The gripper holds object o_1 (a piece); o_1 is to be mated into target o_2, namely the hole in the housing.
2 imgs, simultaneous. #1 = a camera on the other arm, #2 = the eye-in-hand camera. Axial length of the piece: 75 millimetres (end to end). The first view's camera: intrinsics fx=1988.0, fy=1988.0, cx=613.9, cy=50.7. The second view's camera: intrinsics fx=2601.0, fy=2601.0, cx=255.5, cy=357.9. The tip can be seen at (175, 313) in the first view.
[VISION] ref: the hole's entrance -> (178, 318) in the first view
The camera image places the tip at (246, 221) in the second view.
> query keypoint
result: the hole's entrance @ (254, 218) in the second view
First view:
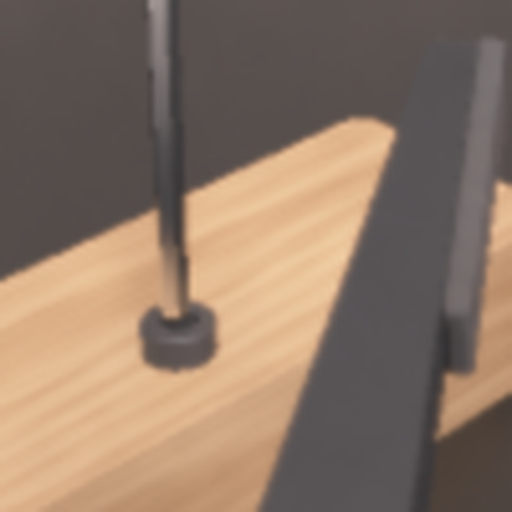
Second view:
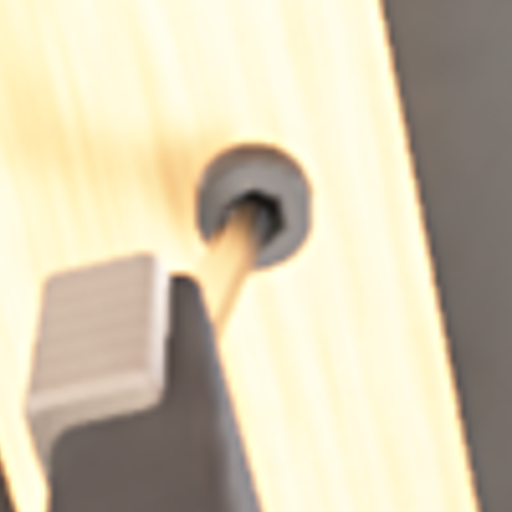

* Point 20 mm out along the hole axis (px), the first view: (170, 155)
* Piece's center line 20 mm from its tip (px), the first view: (167, 137)
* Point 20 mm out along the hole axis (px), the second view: (258, 336)
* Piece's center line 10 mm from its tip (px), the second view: (225, 265)
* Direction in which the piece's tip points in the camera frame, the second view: [0.13, -0.33, 0.93]
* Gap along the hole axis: 0.4 mm
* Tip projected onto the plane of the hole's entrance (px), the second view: (246, 219)
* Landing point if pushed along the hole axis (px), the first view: (175, 316)
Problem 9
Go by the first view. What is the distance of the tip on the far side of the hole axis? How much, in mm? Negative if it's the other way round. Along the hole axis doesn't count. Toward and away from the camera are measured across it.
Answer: 0.5
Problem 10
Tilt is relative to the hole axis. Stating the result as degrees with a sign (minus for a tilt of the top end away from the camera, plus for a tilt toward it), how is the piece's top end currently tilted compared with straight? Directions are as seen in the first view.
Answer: -9°
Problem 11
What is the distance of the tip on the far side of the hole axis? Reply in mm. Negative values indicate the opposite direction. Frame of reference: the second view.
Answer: 0.0
